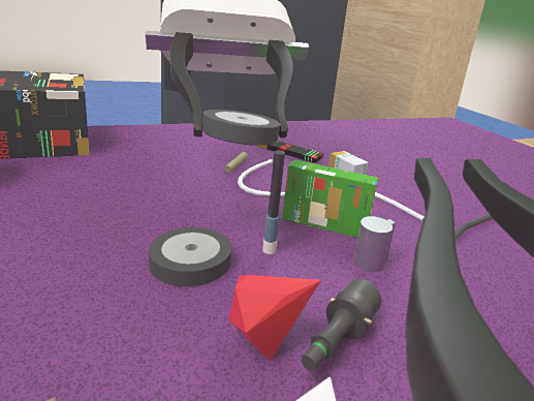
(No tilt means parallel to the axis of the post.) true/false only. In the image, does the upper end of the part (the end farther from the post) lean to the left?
false

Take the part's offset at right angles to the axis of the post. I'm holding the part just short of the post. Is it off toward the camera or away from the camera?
It's off away from the camera.

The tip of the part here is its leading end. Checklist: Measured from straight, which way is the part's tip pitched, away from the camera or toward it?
The tip is pitched 5° toward the camera.

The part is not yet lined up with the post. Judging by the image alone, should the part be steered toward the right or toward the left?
Toward the right

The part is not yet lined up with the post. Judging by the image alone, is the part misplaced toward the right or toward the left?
Toward the left

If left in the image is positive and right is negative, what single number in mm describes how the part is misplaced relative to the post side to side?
+26.3 mm
